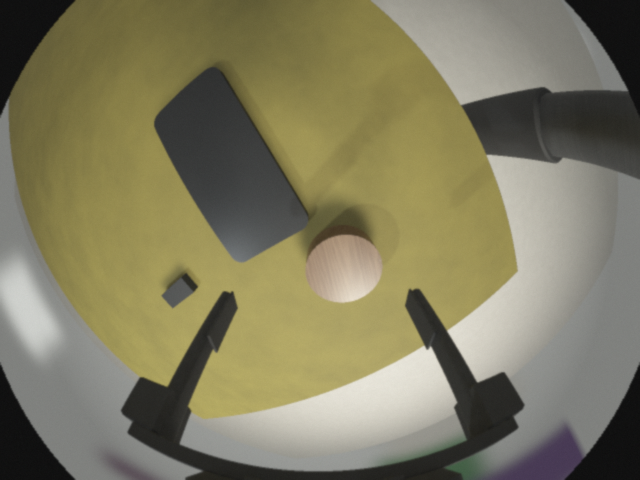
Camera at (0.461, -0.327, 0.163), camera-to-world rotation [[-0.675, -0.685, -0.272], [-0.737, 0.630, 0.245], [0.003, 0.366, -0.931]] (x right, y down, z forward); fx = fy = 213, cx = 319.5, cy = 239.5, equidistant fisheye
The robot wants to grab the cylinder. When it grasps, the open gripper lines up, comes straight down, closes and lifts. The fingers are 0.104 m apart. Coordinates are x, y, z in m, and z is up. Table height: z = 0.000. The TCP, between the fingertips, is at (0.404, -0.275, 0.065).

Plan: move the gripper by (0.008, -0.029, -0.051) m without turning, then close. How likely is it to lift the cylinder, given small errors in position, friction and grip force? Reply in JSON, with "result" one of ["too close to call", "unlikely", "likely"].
{"result": "unlikely"}

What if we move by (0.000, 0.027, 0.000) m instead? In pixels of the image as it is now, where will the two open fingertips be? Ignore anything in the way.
(215, 318) and (372, 321)

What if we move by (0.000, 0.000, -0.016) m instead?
(243, 285) and (398, 283)

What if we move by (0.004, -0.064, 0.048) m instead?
(296, 281) and (539, 262)

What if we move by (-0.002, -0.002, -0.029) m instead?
(252, 276) and (396, 273)
